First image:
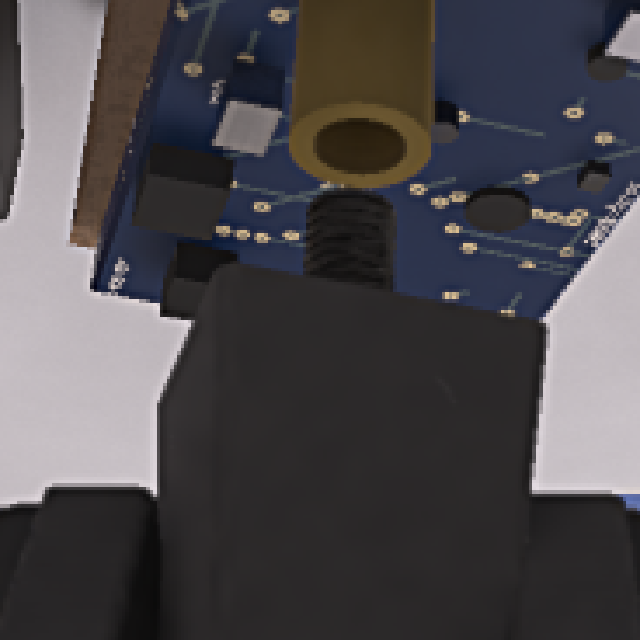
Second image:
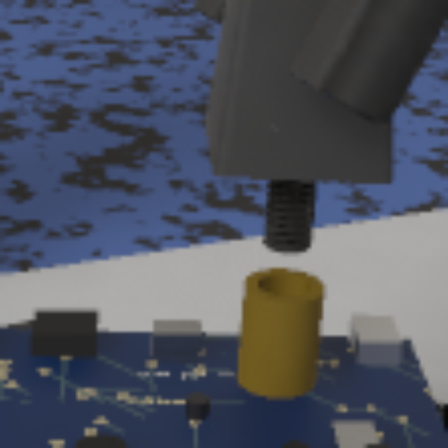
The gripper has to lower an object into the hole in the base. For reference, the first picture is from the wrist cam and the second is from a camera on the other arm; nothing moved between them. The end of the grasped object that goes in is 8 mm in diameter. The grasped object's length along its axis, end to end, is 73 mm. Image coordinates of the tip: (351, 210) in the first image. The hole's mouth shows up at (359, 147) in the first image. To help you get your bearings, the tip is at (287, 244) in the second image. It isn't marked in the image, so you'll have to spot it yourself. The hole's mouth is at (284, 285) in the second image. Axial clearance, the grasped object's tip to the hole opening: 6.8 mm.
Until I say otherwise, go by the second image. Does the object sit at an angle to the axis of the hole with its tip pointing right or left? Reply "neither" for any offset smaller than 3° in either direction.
neither
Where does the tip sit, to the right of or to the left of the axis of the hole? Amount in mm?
0.2 mm left
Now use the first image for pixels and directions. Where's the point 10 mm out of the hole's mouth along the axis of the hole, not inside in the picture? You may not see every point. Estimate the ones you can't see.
(355, 241)
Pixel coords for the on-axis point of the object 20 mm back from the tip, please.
(341, 416)
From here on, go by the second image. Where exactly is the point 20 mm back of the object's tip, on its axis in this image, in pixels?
(297, 125)
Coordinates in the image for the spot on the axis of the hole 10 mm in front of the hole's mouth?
(289, 227)
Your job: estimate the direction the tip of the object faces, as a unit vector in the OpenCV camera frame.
[-0.10, 0.94, 0.33]
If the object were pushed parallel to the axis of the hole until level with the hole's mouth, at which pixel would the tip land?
(283, 283)
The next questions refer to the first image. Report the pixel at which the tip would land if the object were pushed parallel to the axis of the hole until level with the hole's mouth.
(355, 147)
